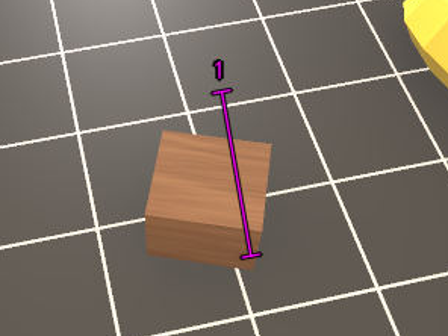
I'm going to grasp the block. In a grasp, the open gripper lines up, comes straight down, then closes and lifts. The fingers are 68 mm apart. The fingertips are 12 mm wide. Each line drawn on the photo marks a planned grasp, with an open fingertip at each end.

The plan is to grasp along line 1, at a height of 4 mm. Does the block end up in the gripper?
No.
